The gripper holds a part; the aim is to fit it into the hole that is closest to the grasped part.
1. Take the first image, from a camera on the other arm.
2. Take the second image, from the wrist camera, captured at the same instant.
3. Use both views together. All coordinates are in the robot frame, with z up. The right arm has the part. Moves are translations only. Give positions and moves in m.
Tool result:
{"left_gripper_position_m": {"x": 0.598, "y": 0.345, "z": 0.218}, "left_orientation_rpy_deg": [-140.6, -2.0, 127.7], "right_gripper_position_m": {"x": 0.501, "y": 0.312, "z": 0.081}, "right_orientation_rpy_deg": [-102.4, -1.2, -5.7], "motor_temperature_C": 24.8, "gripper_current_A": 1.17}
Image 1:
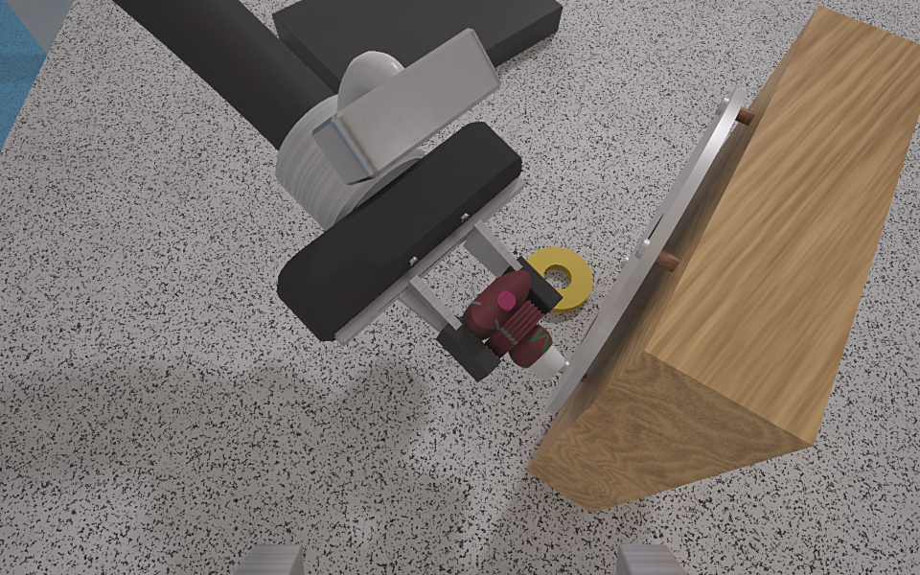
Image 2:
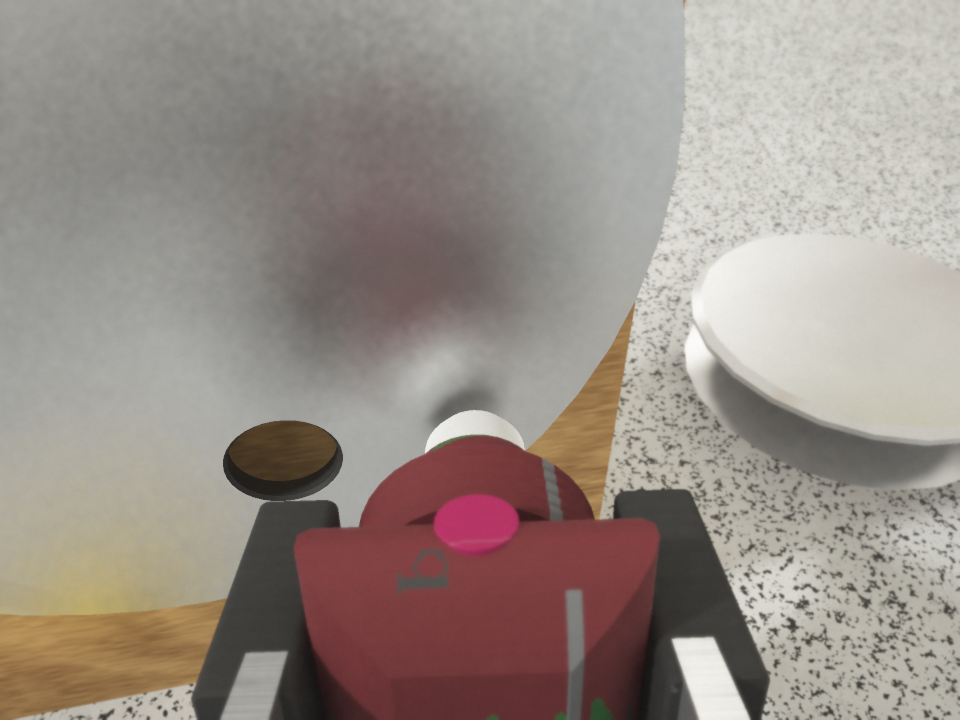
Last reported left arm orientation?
[-140.6, -2.0, 127.7]

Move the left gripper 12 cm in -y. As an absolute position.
{"x": 0.598, "y": 0.225, "z": 0.218}
